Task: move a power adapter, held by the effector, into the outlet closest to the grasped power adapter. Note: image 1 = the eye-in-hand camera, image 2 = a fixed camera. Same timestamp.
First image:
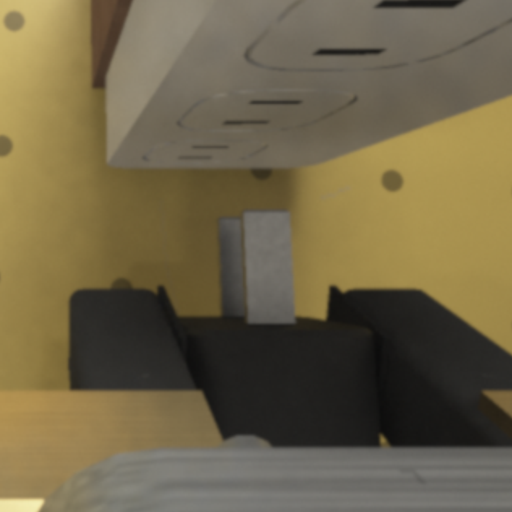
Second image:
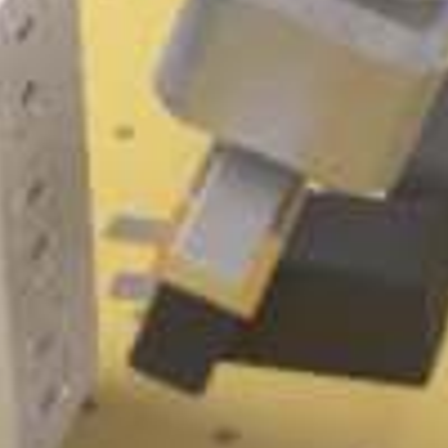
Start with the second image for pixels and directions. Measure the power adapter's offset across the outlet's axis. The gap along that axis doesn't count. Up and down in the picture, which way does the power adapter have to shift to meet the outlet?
Up

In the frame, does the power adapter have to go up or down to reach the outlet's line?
It has to go up in the frame.

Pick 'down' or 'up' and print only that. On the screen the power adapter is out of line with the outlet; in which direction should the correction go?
up

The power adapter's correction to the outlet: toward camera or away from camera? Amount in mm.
Toward camera, 3 mm.

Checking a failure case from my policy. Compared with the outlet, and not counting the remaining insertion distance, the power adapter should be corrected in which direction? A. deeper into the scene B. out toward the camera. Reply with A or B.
B
